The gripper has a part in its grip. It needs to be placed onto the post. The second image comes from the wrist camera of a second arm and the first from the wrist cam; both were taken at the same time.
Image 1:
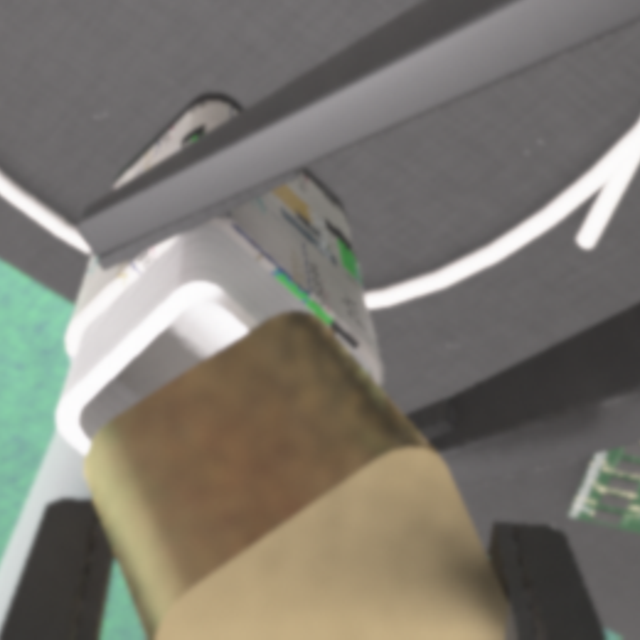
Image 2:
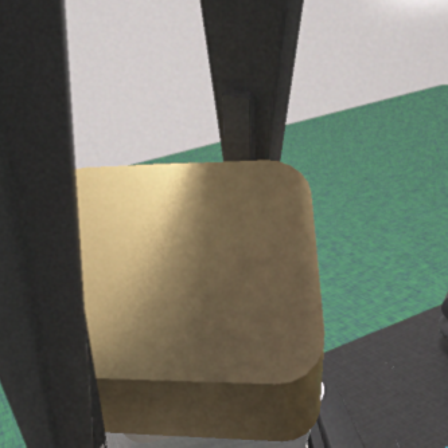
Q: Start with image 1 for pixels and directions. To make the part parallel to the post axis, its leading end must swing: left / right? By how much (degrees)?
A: 21° right
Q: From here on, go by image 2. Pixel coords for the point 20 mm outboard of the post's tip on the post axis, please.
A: (217, 279)
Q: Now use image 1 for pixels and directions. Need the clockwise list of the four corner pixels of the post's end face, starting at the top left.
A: (43, 419), (199, 269), (402, 452), (248, 591)
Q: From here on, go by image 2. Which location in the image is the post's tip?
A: (205, 350)
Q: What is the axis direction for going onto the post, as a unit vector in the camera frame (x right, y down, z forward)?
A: [-0.06, 0.85, 0.53]
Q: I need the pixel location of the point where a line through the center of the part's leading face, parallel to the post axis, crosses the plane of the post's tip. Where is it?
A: (188, 363)
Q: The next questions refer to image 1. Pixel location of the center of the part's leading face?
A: (257, 485)
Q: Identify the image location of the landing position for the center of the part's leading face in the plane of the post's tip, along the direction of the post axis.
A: (256, 445)
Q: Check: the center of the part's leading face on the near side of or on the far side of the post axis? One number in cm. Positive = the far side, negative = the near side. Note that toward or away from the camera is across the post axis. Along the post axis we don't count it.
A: 0.15
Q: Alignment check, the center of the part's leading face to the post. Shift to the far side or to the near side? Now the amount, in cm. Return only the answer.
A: 0.15 cm to the near side
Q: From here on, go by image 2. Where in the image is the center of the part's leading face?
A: (192, 333)
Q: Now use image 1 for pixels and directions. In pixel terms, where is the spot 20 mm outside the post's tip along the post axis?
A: (223, 532)
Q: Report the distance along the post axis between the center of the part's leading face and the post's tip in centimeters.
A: 0.88 cm
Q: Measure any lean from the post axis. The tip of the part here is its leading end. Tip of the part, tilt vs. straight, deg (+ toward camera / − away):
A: 4°
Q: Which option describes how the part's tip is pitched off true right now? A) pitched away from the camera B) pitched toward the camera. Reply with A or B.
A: B
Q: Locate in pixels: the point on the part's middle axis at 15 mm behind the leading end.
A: (304, 565)
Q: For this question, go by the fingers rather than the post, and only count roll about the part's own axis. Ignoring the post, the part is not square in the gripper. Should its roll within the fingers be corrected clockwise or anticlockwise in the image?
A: Clockwise
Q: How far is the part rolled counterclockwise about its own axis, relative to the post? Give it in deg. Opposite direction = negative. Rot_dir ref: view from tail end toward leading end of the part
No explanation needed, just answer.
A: -21
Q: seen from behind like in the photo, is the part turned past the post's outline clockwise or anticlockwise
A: clockwise
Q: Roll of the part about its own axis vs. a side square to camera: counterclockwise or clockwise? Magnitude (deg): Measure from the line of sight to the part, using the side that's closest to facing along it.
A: 1° clockwise
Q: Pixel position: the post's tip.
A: (225, 436)
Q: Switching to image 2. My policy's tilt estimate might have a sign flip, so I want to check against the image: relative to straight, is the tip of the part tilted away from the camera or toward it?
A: The tip is tilted away from the camera.
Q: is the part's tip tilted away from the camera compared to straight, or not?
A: yes
